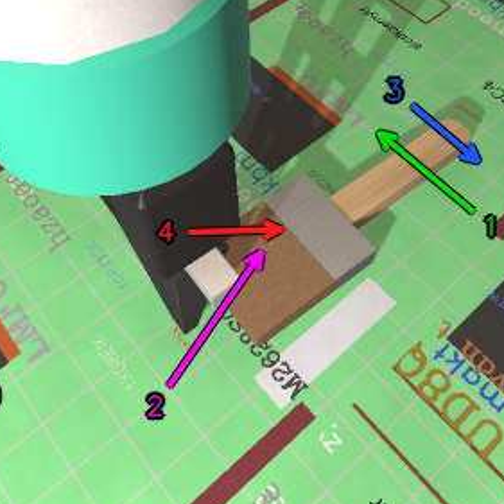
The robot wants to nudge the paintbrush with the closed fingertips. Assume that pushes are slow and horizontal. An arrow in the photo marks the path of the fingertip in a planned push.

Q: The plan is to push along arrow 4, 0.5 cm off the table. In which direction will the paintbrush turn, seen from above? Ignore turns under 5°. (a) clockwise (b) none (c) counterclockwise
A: c
